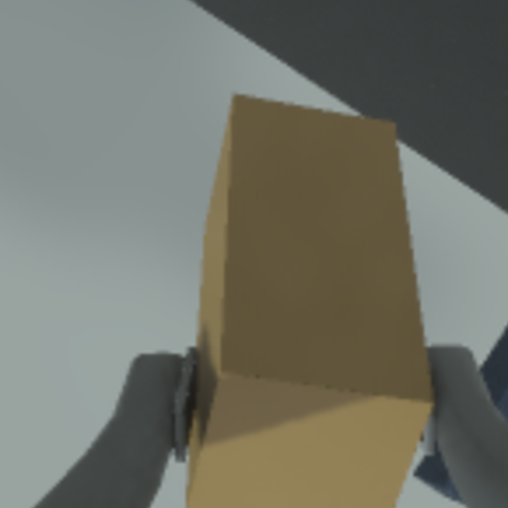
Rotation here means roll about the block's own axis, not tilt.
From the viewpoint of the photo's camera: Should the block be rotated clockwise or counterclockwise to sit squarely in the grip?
counterclockwise
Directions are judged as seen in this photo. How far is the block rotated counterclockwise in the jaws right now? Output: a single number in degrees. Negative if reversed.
-13
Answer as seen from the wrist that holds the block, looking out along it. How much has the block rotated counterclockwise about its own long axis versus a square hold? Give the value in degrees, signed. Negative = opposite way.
-13
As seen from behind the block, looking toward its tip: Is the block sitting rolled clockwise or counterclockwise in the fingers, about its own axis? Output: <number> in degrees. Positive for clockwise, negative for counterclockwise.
13
